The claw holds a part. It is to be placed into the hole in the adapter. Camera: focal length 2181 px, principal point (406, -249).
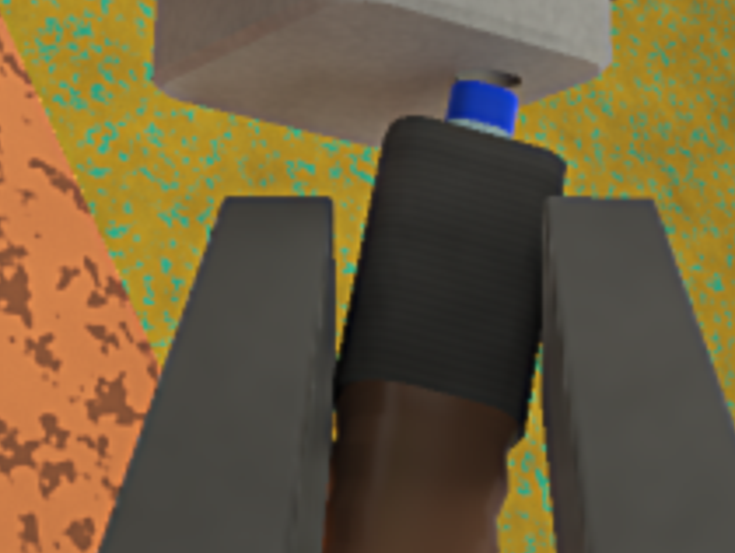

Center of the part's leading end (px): (485, 93)
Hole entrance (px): (488, 79)
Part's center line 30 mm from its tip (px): (406, 525)
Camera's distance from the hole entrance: 15.7 cm
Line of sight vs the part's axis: 63.6 degrees
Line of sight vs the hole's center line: 71.0 degrees
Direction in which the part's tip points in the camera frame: [0.18, -0.80, 0.57]
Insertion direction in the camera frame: [0.01, -0.89, 0.46]
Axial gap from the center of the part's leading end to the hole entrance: 1.8 mm
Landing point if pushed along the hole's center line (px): (484, 69)
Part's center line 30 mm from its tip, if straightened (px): (490, 547)
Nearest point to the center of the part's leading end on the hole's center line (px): (489, 104)
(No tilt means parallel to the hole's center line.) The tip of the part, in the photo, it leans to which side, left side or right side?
right
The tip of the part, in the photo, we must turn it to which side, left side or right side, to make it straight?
left
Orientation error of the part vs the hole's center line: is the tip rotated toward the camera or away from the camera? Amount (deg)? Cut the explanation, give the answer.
Away, 8.2 degrees
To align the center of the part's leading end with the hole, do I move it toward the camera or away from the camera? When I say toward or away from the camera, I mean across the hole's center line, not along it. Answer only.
Away
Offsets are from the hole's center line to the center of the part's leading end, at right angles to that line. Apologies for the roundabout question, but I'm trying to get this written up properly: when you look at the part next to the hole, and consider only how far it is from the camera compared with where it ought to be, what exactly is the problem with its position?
It's too close to the camera
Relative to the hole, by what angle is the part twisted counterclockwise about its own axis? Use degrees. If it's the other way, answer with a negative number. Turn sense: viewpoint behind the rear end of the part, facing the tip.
26.5
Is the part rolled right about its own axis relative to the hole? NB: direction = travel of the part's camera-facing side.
No
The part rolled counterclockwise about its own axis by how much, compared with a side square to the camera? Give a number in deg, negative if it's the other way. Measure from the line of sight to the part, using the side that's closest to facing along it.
-9.4
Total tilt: 12.8 degrees
